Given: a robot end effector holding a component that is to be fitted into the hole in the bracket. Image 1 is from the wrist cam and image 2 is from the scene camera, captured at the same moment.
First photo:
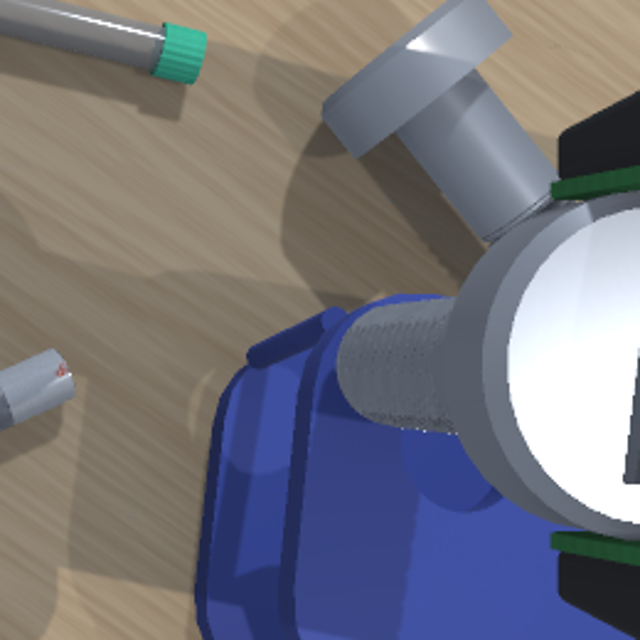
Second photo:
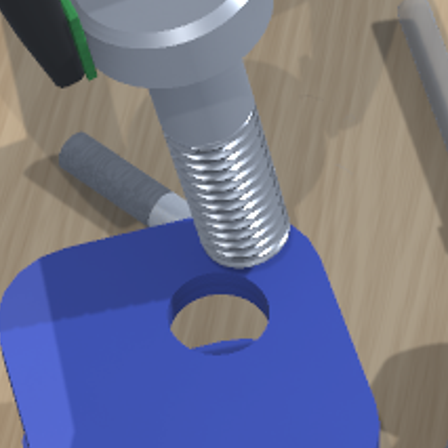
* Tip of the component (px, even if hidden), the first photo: [392, 365]
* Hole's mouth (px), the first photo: [462, 447]
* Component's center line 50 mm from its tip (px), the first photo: [528, 365]
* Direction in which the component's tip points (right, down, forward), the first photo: [-0.11, 0.00, 0.99]
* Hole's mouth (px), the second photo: [218, 313]
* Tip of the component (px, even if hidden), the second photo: [246, 233]
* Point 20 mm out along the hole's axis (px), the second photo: [214, 255]
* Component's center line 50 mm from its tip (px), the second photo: [196, 78]
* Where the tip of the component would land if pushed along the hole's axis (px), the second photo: [246, 246]
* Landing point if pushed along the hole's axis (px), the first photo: [381, 369]

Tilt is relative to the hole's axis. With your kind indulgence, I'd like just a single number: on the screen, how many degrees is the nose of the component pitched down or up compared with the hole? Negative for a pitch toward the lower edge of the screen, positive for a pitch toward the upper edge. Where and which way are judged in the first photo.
+7°

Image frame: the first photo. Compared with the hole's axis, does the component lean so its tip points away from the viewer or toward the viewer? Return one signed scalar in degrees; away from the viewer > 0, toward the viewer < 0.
6

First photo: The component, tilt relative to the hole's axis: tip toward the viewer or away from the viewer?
Away

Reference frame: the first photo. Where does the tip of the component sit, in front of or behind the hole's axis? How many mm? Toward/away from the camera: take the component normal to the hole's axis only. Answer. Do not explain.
In front, 10.0 mm

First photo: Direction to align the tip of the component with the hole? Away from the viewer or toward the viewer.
Away

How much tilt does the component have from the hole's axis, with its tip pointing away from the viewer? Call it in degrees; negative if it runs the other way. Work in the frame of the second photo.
-1

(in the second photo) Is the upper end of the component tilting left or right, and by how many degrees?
Left, 9 degrees
